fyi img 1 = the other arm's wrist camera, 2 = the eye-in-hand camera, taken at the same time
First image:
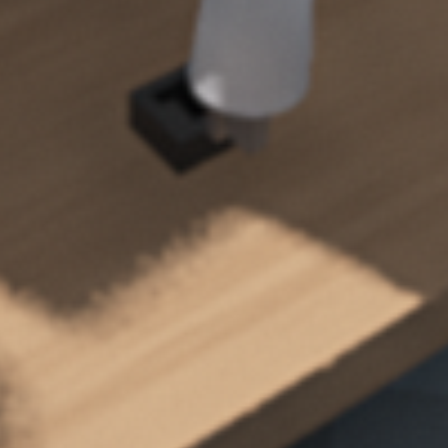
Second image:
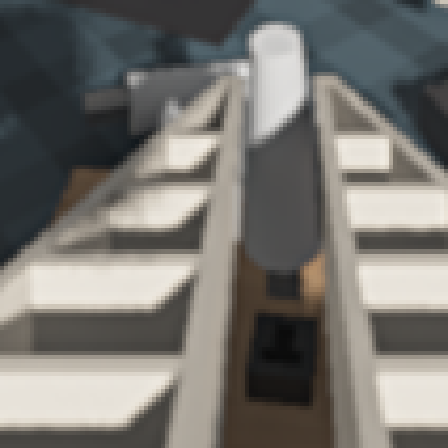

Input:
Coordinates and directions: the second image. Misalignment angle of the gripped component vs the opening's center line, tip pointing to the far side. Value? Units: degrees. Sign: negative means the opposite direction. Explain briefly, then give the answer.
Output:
If it were straight, the gripped component would be seen about 41° from end-on
It's seen about 41° from end-on
Its rear end leans 41 - 41 = 0°
So: 0
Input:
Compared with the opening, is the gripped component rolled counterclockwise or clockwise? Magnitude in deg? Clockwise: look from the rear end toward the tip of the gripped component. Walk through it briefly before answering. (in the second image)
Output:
Across its tip, its midline runs from [269, 283] to [304, 285]
Matched to the opening, that would run from [269, 283] to [304, 286]
So it's rolled about 1° counterclockwise
So: Counterclockwise, 1 degree
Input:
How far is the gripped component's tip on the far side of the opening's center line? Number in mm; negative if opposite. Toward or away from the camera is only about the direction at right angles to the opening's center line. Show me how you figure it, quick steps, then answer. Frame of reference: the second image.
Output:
The second image: tip at [286, 284], opening at [283, 343]
The first image: tip at [242, 137], opening at [188, 98]
Let g be the gap along the axis, d the offset away from the second image's camera, and s the offset to the right in the second image
s ≈ 0.6 mm
In the second image it looks 9.0 mm out along the axis: 0.62 g + 0.78 d = 9.0
In the first image it looks -4.6 mm out along the axis: 0.7 g - 0.5 d - 0.5 s = -4.6
Solving: g = 1.3 mm, d = 10.5 mm
So: 10.5
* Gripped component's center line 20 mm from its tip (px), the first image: [255, 19]
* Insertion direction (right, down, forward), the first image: [0.00, 0.65, 0.76]
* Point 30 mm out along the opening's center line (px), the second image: [283, 206]
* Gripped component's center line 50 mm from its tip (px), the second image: [275, 52]
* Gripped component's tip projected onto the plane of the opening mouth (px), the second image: [286, 290]
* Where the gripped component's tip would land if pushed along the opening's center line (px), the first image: [241, 144]
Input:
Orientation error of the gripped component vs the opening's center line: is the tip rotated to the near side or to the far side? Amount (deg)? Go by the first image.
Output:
Near side, 1 degree
